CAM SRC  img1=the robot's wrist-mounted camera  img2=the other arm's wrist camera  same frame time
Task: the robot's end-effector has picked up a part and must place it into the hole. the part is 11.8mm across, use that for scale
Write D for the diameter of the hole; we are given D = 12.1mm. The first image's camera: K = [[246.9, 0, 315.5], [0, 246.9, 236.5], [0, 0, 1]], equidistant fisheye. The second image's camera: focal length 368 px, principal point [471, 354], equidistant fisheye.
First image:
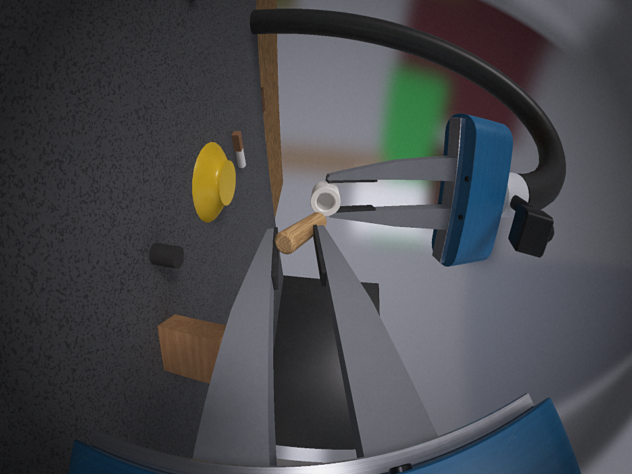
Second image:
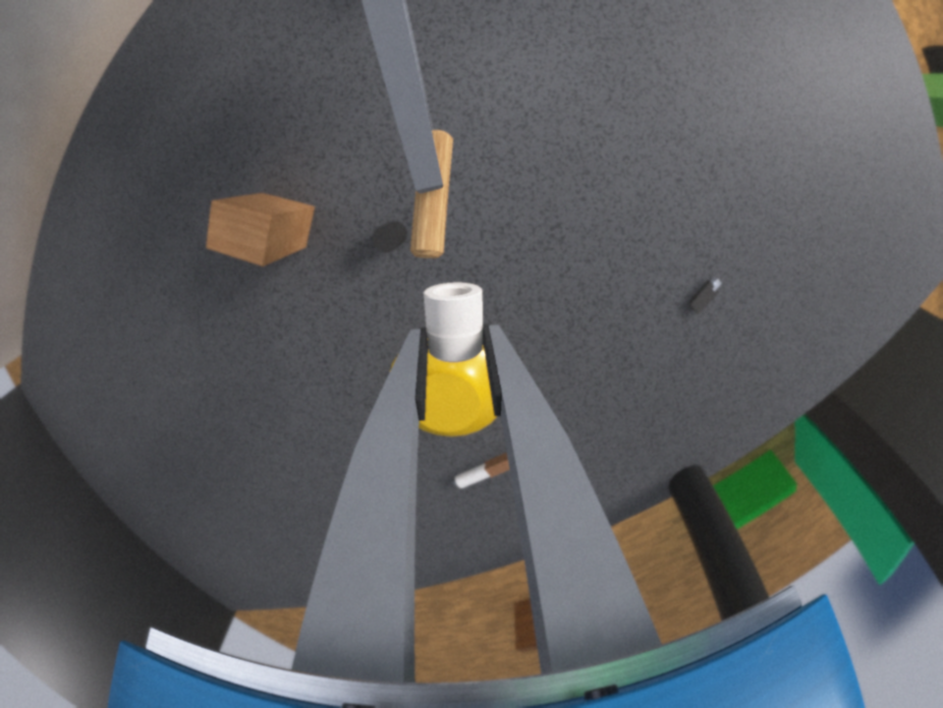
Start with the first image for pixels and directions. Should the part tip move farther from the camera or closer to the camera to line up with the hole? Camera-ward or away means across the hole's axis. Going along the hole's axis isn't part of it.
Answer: closer
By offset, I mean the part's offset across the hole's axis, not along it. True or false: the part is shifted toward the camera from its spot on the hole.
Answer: False
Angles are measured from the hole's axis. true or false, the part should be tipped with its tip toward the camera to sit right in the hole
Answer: true
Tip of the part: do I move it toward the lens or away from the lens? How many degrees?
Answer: Toward the lens, 6°
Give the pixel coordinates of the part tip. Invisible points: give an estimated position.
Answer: [318, 220]
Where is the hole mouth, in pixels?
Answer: [325, 202]
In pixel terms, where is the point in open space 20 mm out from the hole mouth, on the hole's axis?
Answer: [325, 211]
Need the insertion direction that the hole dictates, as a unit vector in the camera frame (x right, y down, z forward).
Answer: [0.04, -0.42, 0.91]
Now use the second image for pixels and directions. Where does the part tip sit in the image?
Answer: [426, 256]
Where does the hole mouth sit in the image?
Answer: [452, 290]
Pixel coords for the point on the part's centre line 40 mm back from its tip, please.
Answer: [435, 153]
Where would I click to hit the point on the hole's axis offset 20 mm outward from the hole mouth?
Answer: [450, 234]
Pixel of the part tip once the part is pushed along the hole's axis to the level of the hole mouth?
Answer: [428, 288]
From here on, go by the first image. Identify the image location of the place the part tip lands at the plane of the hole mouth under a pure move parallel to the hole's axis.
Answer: [319, 214]
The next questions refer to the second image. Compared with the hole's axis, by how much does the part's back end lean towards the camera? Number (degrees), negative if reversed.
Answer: -19
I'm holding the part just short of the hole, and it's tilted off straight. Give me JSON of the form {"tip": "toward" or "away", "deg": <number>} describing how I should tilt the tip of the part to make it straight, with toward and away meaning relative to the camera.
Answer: {"tip": "away", "deg": 19}
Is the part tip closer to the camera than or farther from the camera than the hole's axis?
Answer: farther
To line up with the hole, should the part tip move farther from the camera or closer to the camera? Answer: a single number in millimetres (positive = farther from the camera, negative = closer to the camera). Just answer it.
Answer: -4.5
